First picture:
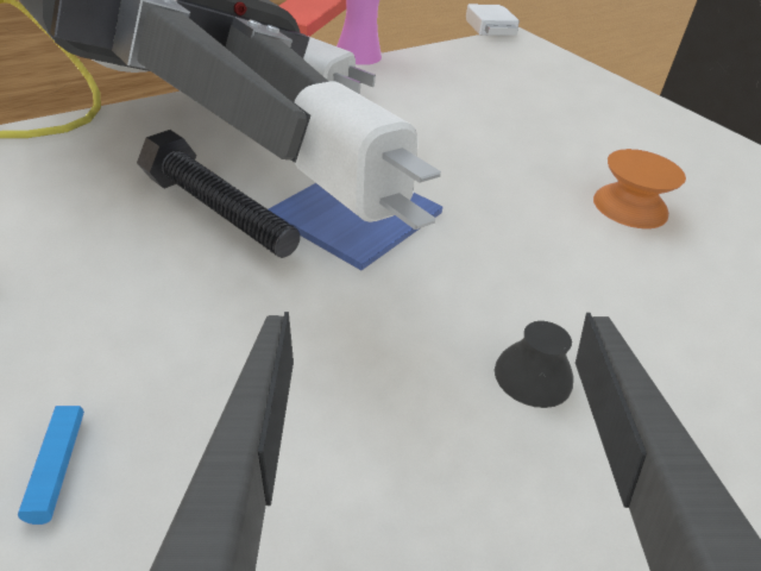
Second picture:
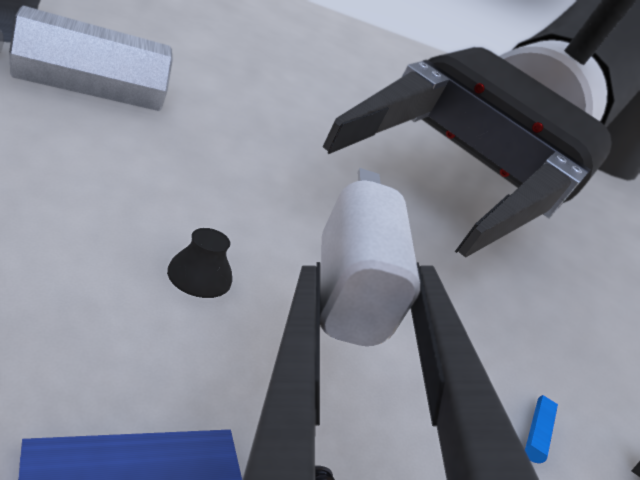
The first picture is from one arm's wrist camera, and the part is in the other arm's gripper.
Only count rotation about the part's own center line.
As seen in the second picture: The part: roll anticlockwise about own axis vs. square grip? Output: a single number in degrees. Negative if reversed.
-20
